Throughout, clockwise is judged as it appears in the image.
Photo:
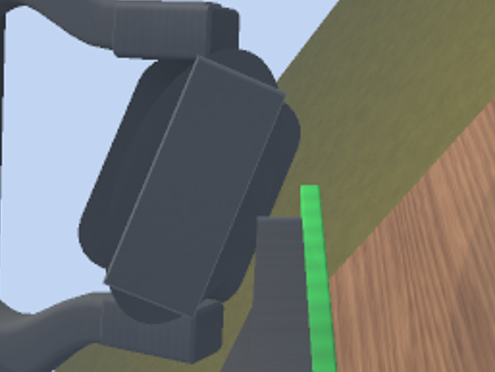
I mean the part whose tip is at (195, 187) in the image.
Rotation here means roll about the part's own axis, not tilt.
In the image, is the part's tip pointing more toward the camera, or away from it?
Toward
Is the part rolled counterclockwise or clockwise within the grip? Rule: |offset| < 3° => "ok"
Clockwise
